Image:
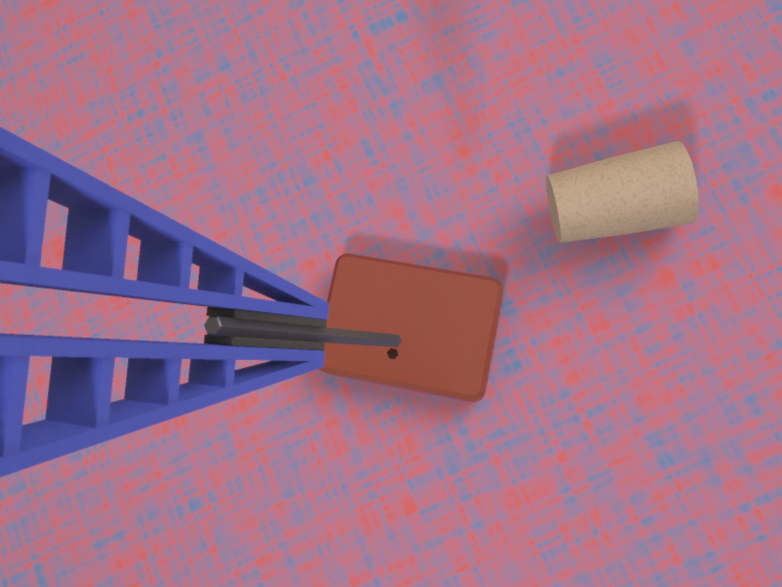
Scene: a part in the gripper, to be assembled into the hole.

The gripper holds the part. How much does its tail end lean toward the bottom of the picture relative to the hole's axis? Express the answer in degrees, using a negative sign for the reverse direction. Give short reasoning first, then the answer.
Leading end at [395, 340]
50 mm back along its center line: [258, 329]
If it were straight, that would be at [348, 290]
The difference has a component of 33.5 px toward the bottom of the picture
At about 6.54 px/mm, that's 33.5 / 6.54 = 5.1 mm
Its tail end leans asin(5.1 / 50) = 6° that way, so its leading end points toward the top of the picture
=> 6
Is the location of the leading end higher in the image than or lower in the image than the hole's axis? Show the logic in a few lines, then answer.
Leading end at [395, 340], hole at [392, 353]
Gap along the axis ≈ 50.0 mm
Pushed straight in, it lands at [421, 368]
Its miss has a component of 15.2 px toward the bottom of the picture
Scale that way ≈ 3.67 px/mm
Offset = 15.2 / 3.67 = 4.1 mm
=> lower
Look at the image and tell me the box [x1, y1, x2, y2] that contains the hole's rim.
[386, 348, 398, 359]
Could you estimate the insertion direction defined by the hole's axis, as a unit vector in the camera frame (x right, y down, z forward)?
[0.14, 0.21, 0.97]
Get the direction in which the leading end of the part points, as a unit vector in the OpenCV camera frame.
[0.42, 0.10, 0.90]
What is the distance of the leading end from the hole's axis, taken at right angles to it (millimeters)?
8.8 mm
